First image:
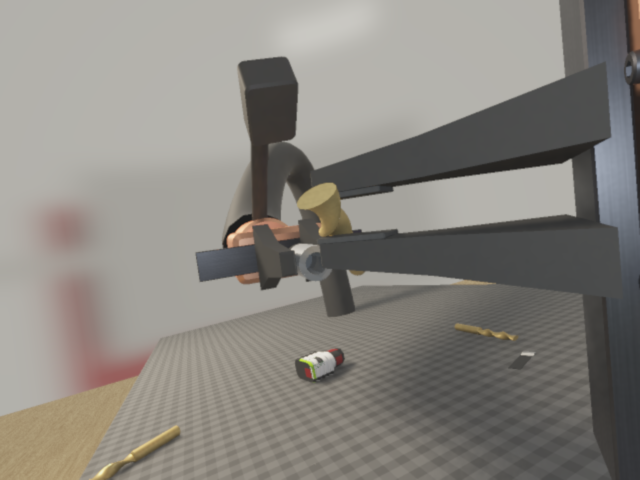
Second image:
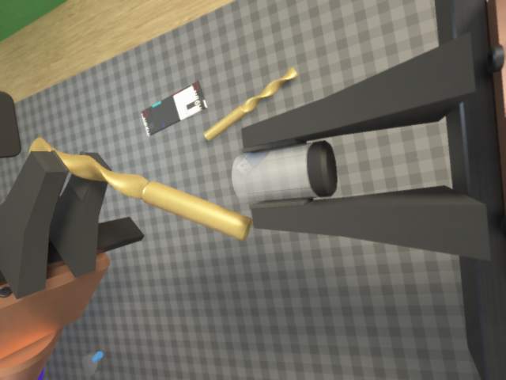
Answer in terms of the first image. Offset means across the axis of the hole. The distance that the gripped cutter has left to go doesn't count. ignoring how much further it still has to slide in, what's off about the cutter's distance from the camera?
it's too far
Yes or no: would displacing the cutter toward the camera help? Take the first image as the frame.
Yes
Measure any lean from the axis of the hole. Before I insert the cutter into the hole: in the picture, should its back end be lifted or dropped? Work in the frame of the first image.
Dropped
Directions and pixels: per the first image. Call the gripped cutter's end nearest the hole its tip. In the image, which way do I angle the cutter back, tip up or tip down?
Tip up
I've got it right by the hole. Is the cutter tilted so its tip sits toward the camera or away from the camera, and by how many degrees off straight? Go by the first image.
Tip away from the camera, 33°
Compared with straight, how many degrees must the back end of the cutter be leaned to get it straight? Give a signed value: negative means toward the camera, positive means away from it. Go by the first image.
+33°
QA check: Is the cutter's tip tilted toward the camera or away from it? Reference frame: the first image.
The tip is tilted 33° away from the camera.
